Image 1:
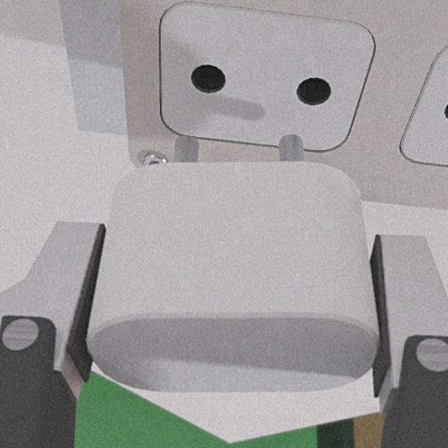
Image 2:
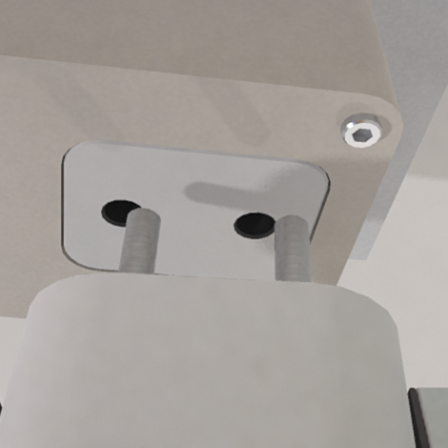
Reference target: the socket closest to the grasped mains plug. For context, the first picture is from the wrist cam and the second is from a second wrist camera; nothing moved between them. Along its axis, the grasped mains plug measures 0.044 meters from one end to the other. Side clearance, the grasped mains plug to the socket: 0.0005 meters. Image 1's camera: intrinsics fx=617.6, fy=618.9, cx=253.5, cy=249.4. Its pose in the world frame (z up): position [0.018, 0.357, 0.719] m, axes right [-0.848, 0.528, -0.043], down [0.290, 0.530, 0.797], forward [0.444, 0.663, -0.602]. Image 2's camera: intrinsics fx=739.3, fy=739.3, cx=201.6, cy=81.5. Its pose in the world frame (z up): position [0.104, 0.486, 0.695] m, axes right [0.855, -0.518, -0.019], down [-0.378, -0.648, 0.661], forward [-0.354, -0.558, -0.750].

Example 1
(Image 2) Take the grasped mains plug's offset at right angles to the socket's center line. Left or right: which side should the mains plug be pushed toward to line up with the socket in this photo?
left

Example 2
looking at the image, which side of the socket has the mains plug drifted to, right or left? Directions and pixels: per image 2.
right

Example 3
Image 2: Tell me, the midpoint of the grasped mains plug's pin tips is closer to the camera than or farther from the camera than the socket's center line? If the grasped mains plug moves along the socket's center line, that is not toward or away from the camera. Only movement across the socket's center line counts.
closer

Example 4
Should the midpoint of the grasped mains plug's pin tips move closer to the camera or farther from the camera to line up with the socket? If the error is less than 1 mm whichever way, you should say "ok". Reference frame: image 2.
farther

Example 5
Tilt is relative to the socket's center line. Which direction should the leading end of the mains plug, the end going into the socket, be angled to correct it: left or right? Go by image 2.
left

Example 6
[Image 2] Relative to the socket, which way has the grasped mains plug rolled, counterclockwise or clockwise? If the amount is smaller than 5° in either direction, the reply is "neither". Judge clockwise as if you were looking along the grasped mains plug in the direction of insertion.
counterclockwise

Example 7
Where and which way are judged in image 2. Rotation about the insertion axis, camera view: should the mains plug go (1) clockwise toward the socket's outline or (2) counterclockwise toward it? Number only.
1
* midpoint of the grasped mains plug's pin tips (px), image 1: [238, 141]
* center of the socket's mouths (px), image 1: [261, 85]
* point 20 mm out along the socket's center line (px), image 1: [256, 165]
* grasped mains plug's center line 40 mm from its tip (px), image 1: [234, 334]
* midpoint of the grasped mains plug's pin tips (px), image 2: [217, 219]
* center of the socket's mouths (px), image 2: [189, 219]
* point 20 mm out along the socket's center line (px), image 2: [184, 350]
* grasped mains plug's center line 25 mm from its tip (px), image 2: [206, 410]
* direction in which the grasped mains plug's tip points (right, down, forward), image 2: [0.06, -0.65, 0.75]
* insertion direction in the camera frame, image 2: [0.02, -0.66, 0.75]
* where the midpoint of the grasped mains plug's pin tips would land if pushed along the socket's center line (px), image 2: [217, 183]
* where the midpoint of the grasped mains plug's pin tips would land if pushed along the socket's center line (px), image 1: [240, 119]
